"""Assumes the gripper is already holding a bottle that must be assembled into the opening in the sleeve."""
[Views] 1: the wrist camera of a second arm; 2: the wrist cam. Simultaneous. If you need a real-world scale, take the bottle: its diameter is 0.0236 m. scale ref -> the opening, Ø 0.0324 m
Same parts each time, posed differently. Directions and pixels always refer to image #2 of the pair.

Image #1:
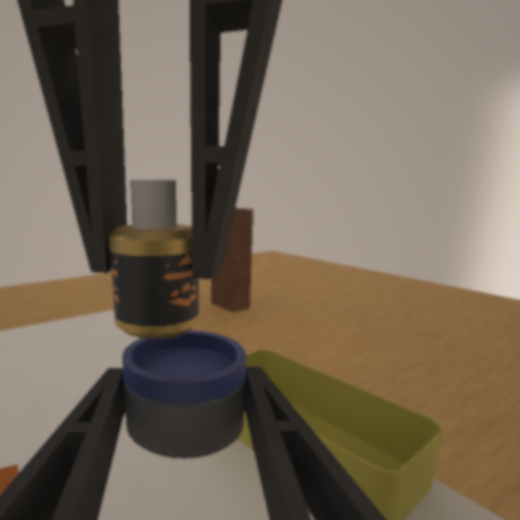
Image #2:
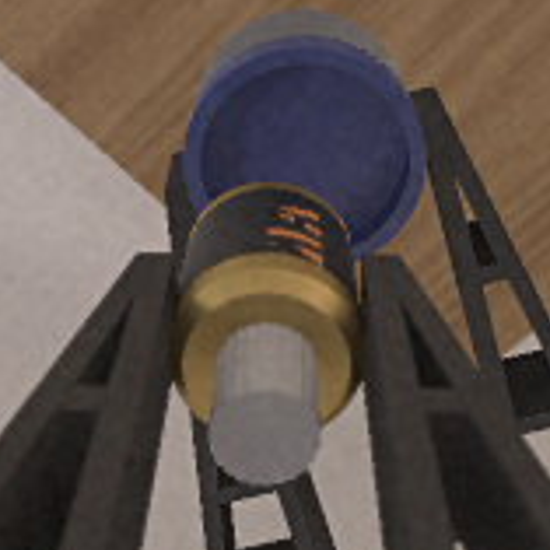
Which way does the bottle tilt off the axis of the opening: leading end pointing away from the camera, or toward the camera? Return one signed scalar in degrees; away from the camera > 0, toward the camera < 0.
0.0
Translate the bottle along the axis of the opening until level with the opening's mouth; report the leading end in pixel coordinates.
(270, 215)

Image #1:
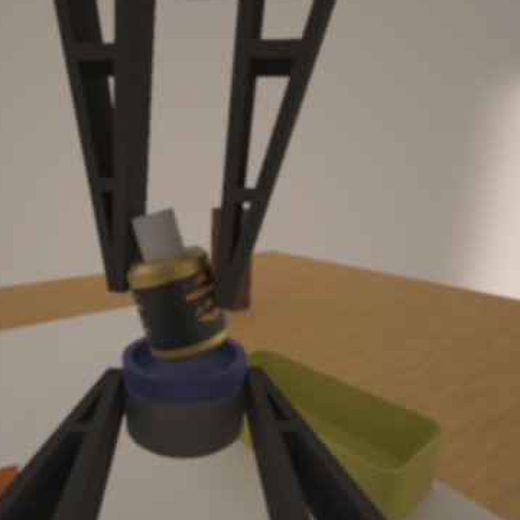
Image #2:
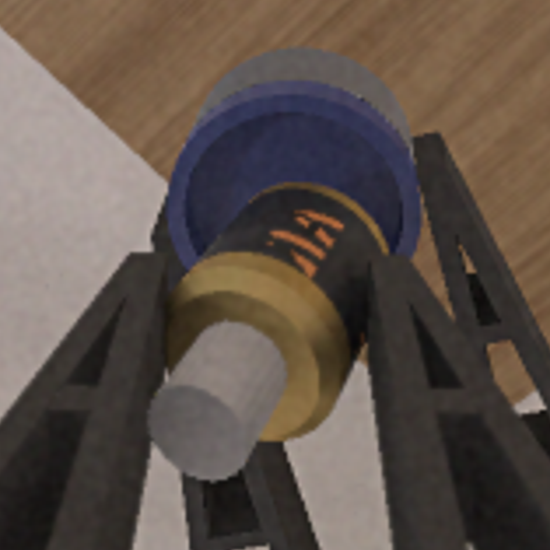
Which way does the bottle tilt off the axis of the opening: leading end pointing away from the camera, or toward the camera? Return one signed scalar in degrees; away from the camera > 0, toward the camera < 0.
-2.8
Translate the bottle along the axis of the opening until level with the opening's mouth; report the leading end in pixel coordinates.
(316, 238)
